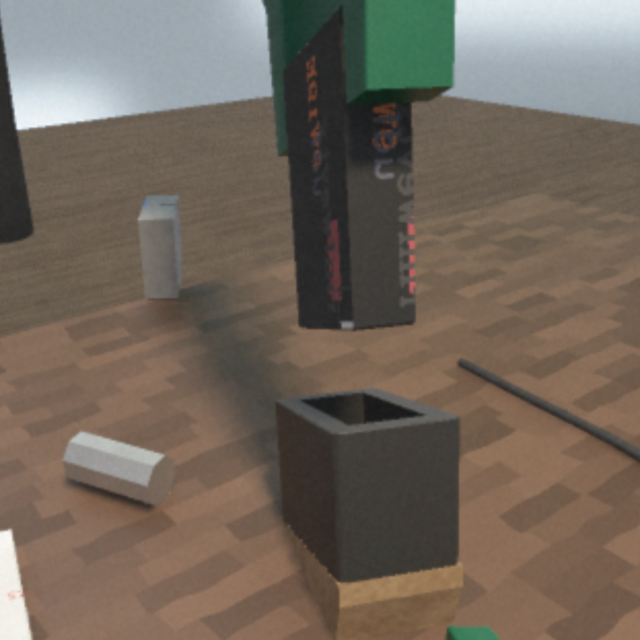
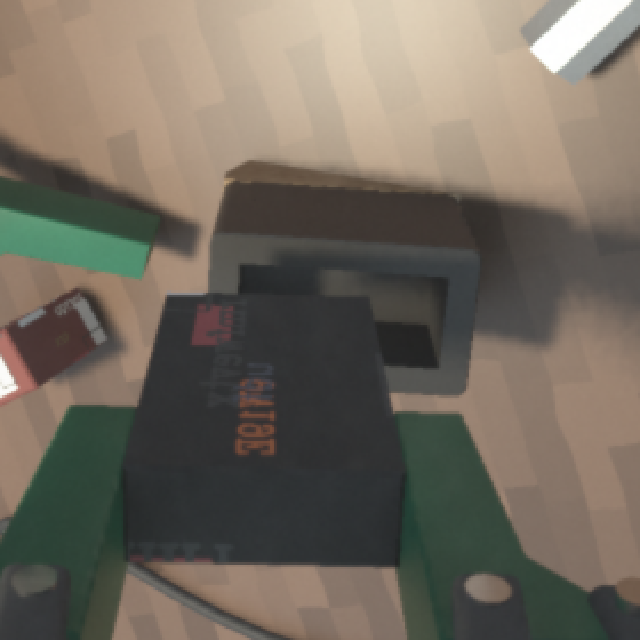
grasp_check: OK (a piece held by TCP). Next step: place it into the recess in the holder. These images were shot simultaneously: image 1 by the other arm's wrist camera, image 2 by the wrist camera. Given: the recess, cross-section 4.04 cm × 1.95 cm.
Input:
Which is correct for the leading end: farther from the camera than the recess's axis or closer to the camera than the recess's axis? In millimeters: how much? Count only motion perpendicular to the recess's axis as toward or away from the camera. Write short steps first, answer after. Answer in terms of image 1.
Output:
Image 1: leading end at (352, 326), recess at (356, 407)
Image 2: leading end at (267, 330), recess at (340, 317)
Let g be the gap along the axis, d the offset away from image 1's camera, and s the offset to the right in image 1
s ≈ -0.5 mm
In image 1 it looks 18.4 mm out along the axis: 0.98 g + 0.19 d = 18.4
In image 2 it looks -12.9 mm across the axis (right is positive): 0.88 d - 0.47 s = -12.9
Solving: g = 21.7 mm, d = -14.9 mm
=> Closer, 14.9 mm
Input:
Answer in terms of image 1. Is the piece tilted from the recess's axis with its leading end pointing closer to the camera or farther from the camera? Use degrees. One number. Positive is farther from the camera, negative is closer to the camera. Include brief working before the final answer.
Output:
If it were straight, the piece would be seen about 86° from end-on
It's seen about 87° from end-on
Its back end leans 87 - 86 = 1° farther from the camera, so its leading end points closer to the camera
=> -1
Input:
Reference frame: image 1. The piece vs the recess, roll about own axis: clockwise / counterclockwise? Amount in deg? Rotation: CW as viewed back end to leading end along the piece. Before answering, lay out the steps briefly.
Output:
Across its leading end, its midline runs from (326, 329) to (377, 324)
Matched to the recess, that would run from (325, 329) to (378, 324)
So it's rolled about 2° counterclockwise
=> Counterclockwise, 2°
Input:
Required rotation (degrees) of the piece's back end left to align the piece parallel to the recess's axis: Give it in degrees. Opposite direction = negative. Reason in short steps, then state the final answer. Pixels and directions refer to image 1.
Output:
Leading end at (352, 326)
50 mm back along its center line: (341, 84)
If it were straight, that would be at (343, 82)
The difference has a component of 2.6 px left
At about 4.86 px/mm, that's 2.6 / 4.86 = 0.5 mm
Its back end leans asin(0.5 / 50) = 1° that way, so its leading end points right
=> -1
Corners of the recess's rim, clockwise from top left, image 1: (298, 400), (363, 392), (427, 415), (348, 425)
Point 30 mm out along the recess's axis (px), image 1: (352, 287)
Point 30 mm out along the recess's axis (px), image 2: (344, 386)
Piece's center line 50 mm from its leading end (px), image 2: (263, 482)
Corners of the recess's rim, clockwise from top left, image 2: (239, 263), (449, 277), (439, 369), (234, 355)
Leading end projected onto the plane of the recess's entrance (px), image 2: (271, 285)
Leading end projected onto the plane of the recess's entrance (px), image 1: (355, 418)
